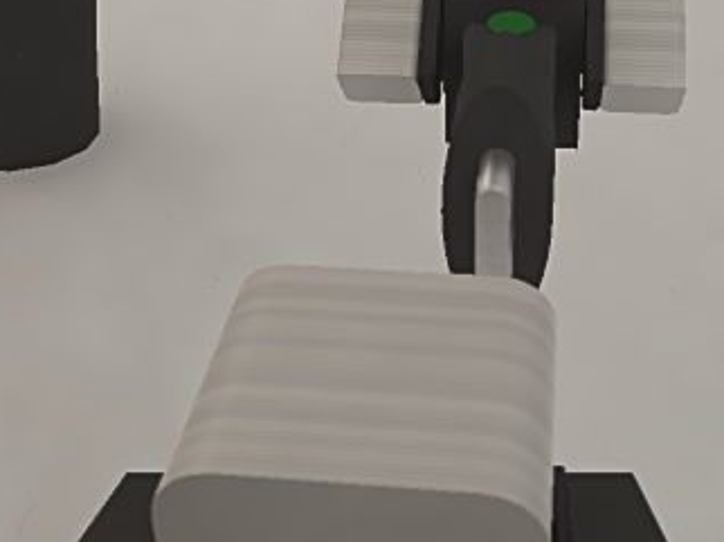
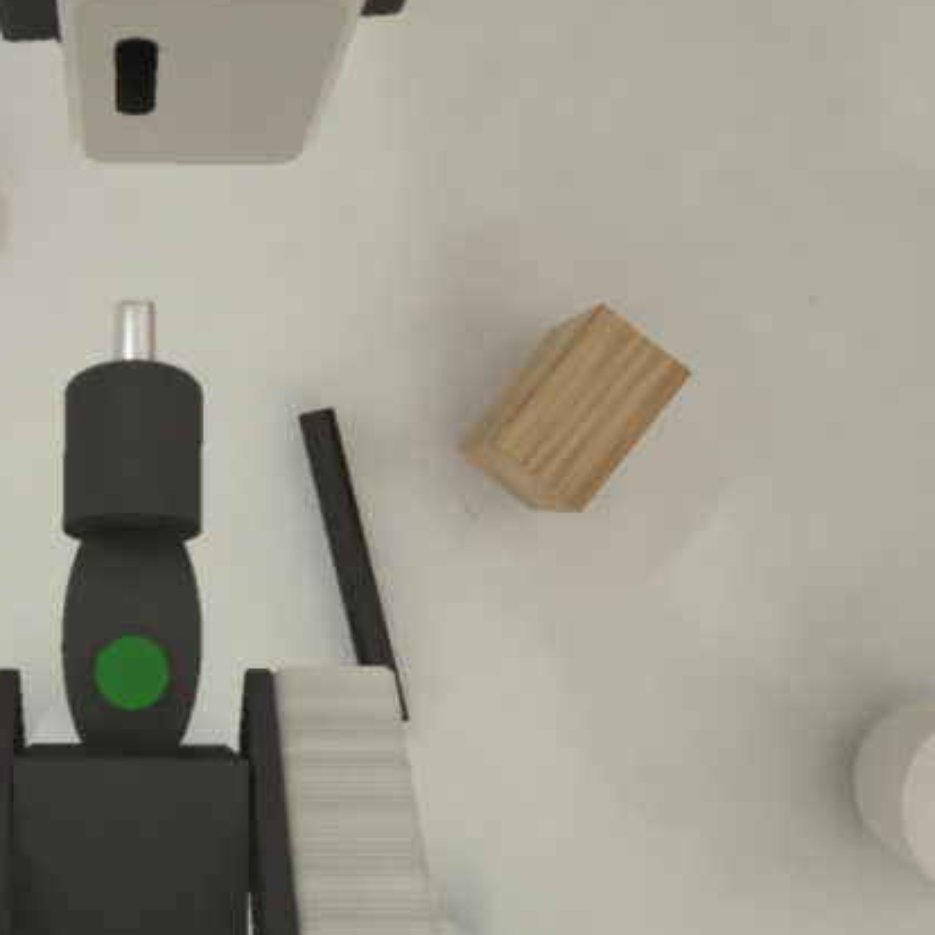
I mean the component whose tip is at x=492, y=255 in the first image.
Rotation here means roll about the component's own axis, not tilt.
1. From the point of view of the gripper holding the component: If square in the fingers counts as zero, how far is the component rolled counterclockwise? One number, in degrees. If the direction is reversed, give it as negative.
0
